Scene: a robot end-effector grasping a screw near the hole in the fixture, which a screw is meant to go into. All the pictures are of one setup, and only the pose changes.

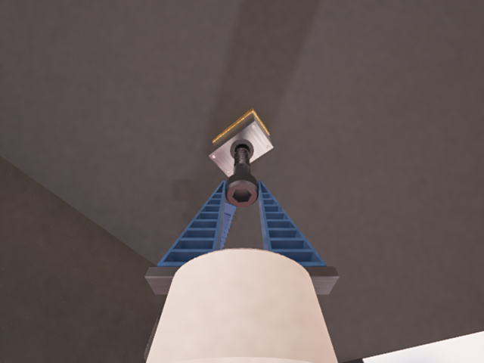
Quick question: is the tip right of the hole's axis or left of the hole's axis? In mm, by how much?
0.0 mm
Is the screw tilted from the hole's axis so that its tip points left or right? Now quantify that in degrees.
0°
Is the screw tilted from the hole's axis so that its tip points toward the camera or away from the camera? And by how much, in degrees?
0°
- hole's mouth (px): (241, 151)
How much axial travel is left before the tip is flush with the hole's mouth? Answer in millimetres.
Can't tell exactly from this far: probably 4 to 29 mm. A closer look would settle it.

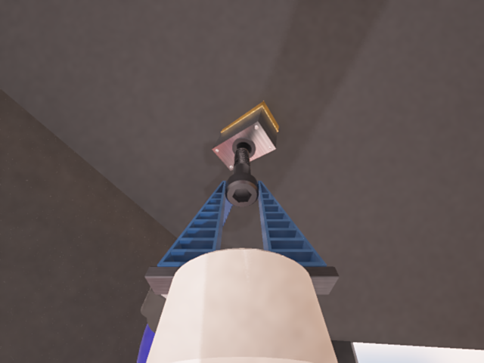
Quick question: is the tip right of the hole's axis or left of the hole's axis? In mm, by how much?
right, 0.1 mm
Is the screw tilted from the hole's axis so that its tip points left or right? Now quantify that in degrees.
left, 8°
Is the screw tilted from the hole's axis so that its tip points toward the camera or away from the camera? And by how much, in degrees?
away, 11°
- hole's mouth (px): (243, 149)
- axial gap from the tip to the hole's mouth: 12.6 mm

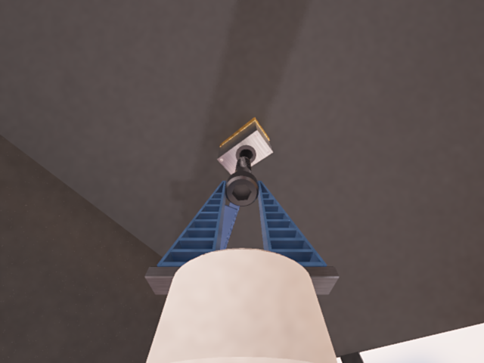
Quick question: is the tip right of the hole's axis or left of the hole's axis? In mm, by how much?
left, 3.5 mm
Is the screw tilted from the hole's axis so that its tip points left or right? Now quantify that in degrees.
right, 1°
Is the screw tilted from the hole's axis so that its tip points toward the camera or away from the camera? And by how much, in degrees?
away, 11°
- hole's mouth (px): (245, 155)
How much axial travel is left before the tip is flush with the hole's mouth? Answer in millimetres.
Can't tell exactly from this far: probably 37 to 66 mm. A closer look would settle it.

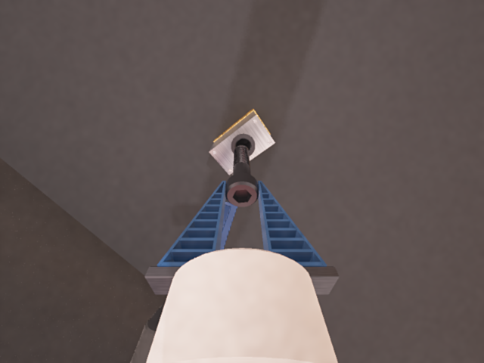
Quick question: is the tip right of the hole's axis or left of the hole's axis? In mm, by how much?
left, 2.3 mm
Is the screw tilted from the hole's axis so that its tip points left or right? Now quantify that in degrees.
0°
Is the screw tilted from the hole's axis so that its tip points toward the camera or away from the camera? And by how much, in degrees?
toward, 9°
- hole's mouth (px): (243, 146)
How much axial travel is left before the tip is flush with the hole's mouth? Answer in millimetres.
Can't tell exactly from this far: probably 4 to 28 mm. A closer look would settle it.

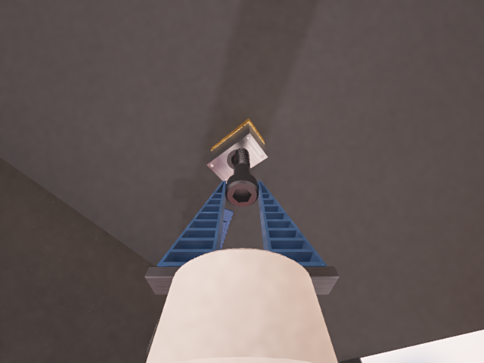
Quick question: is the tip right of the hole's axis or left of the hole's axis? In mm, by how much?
right, 5.1 mm
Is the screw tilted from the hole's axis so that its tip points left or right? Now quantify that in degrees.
0°
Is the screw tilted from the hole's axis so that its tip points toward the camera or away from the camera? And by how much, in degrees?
0°
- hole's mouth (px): (238, 160)
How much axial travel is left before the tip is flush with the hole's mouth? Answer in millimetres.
Can't tell exactly from this far: probably 10 to 37 mm. A closer look would settle it.

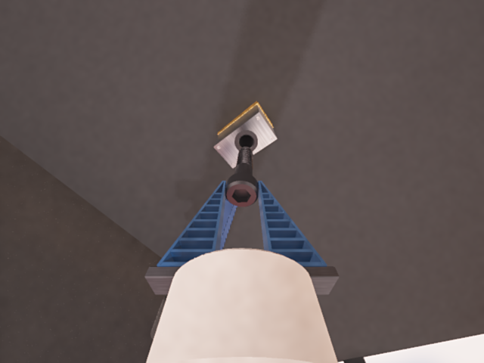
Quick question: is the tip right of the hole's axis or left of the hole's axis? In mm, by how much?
left, 0.4 mm
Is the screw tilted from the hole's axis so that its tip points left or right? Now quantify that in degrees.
right, 2°
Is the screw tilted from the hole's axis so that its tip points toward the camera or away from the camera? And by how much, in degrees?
toward, 1°
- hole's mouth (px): (246, 142)
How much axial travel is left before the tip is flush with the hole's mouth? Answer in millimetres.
Can't tell exactly from this far: probably 16 to 42 mm. A closer look would settle it.

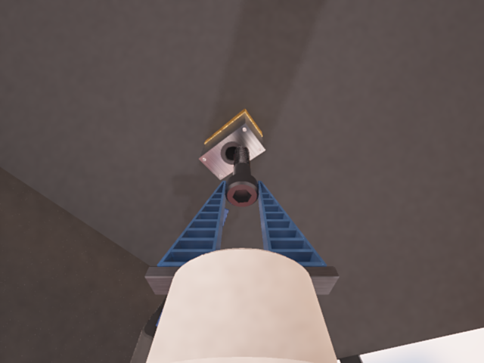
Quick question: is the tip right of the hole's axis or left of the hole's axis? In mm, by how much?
right, 11.8 mm
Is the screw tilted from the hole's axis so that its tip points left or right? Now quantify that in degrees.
0°
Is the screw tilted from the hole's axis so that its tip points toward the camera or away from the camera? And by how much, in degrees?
toward, 1°
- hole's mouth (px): (232, 154)
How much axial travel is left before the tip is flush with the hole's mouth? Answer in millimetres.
Can't tell exactly from this far: probably 0 to 19 mm. A closer look would settle it.

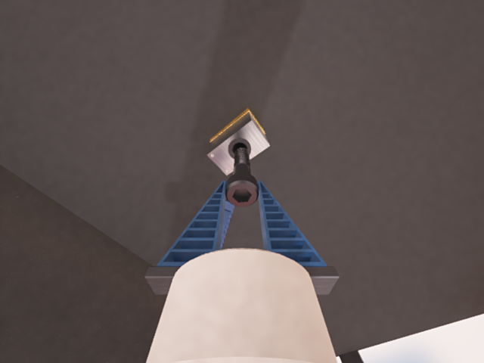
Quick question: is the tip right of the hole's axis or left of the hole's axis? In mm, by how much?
right, 2.7 mm
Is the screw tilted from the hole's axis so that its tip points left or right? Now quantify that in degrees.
right, 2°
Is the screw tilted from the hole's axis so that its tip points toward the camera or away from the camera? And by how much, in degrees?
0°
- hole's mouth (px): (239, 149)
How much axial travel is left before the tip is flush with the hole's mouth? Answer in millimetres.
Can't tell exactly from this far: probably 12 to 38 mm. A closer look would settle it.
